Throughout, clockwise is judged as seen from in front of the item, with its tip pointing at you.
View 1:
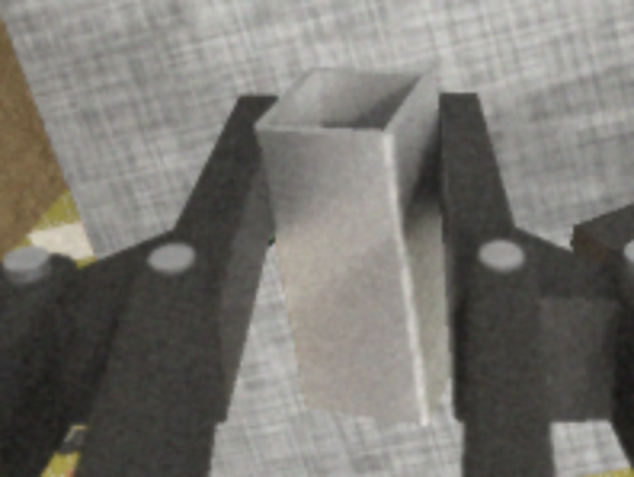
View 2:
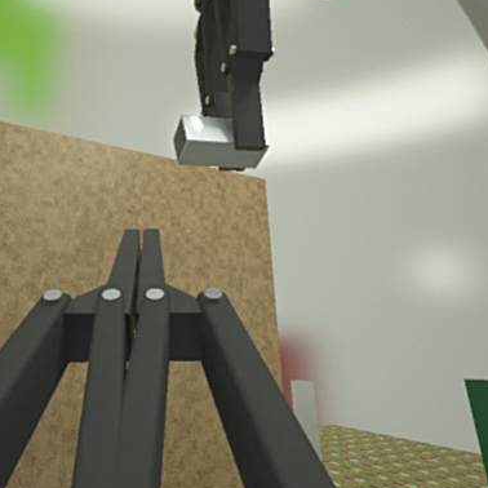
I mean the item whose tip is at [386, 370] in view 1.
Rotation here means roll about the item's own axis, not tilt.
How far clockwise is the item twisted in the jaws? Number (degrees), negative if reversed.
-18
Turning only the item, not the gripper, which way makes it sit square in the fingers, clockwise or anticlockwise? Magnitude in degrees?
Clockwise, 18°
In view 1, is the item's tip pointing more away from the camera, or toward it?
Away
